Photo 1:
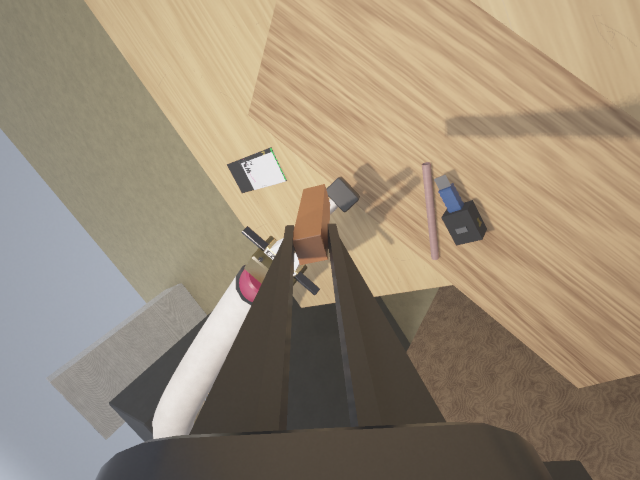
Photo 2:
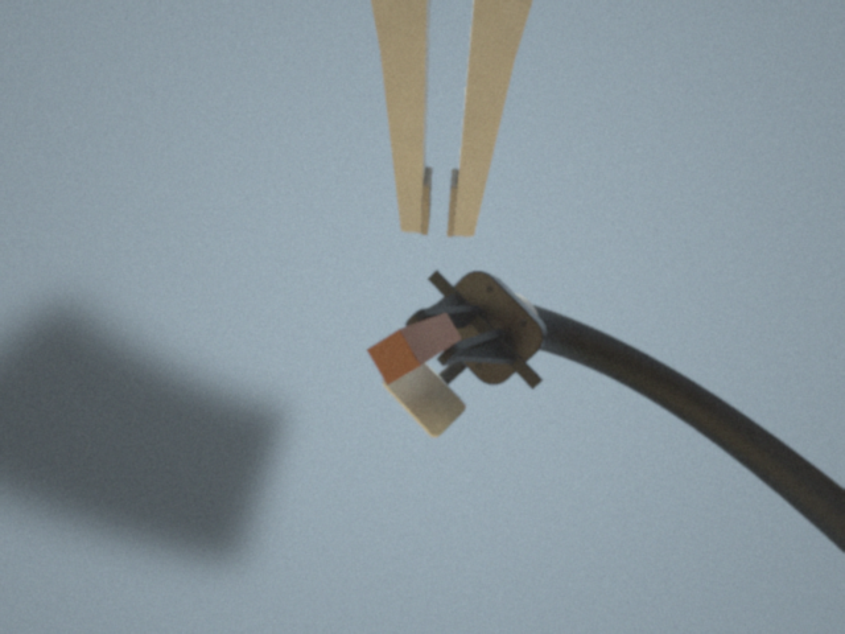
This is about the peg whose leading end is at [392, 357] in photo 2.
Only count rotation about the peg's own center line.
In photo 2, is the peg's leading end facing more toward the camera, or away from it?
toward
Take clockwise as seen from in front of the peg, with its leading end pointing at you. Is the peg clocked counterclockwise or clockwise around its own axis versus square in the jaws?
clockwise
